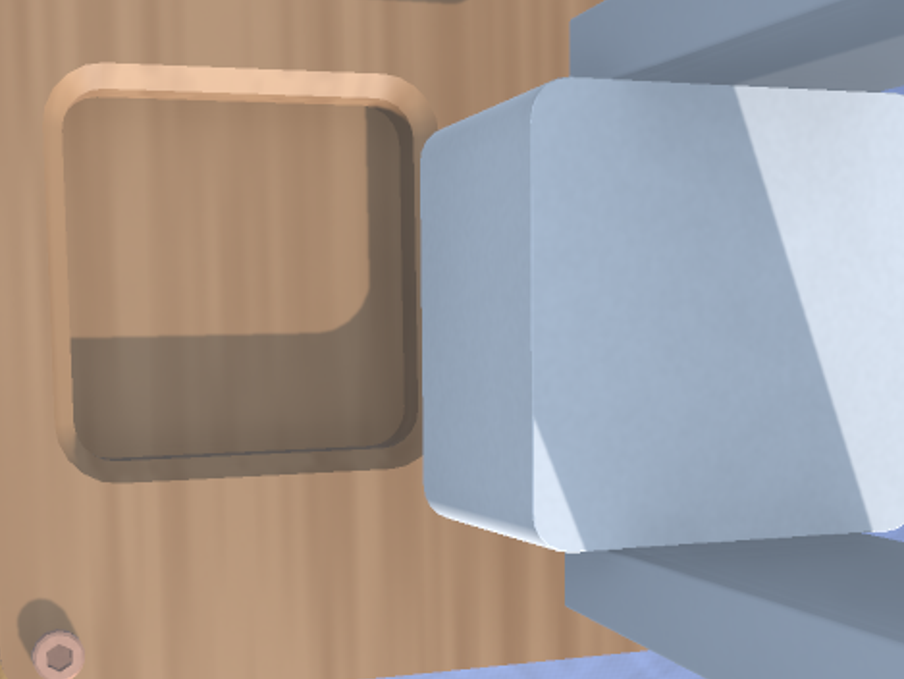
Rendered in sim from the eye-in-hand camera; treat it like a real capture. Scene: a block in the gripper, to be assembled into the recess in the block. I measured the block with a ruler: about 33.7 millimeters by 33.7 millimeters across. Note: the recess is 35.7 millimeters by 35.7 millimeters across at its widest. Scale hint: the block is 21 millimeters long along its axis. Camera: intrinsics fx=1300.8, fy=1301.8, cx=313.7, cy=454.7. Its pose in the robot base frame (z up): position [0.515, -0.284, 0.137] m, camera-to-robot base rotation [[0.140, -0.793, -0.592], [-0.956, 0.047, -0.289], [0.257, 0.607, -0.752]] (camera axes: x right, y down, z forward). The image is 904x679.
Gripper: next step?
Move the block 8.4 mm toward the top of the picture and 25.6 mm to the near side. Then slide it straight in.

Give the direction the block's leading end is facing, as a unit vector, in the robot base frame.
[-0.55, 0.00, -0.84]

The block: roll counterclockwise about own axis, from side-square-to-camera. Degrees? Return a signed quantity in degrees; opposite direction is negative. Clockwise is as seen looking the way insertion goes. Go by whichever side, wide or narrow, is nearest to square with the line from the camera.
-2

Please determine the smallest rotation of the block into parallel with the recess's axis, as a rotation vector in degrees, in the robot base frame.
[0, 0, 0]
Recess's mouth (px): x=253, y=274
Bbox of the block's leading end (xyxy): [419, 125, 759, 520]
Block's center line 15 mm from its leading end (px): x=692, y=318
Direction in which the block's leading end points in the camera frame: [-0.29, -0.07, 0.95]
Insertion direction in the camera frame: [-0.29, -0.07, 0.95]

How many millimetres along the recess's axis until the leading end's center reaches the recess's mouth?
Unclear when looking along the axis: about 8 to 22 mm. A look from the side would settle it.
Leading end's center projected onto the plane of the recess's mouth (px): x=499, y=328
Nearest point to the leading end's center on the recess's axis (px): x=314, y=259
